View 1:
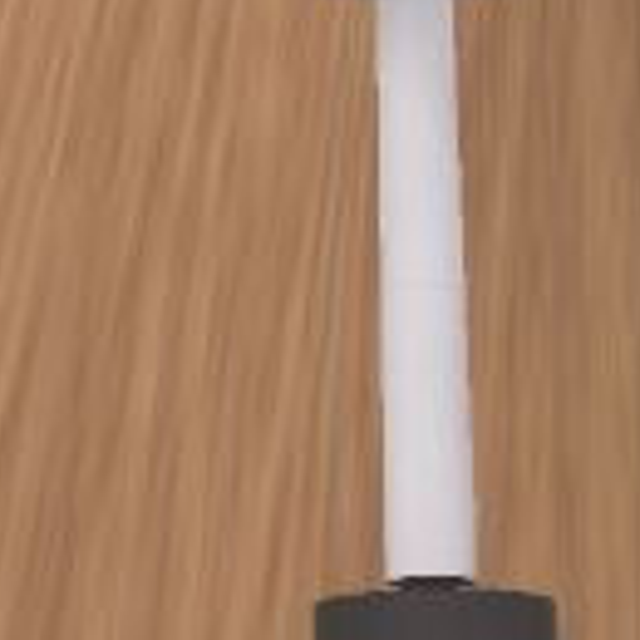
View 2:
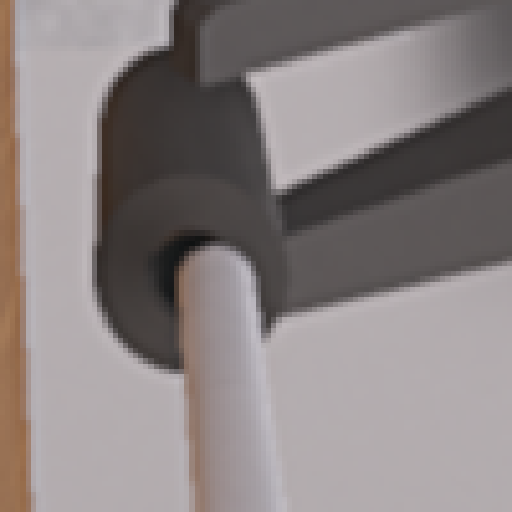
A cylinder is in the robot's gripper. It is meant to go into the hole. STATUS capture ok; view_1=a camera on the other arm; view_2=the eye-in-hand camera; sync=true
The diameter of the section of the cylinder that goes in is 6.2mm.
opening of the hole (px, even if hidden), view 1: (433, 605)
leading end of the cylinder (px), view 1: (431, 582)
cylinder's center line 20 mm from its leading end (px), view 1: (422, 280)
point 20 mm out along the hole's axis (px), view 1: (424, 303)
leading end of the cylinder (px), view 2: (216, 284)
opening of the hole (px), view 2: (190, 275)
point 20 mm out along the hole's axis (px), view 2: (200, 421)
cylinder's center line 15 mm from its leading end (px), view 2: (226, 391)
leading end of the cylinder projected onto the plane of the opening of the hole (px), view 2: (215, 276)
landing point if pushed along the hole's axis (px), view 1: (432, 601)
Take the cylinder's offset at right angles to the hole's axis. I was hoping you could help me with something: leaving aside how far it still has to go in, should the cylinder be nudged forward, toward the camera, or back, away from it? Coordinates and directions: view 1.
back
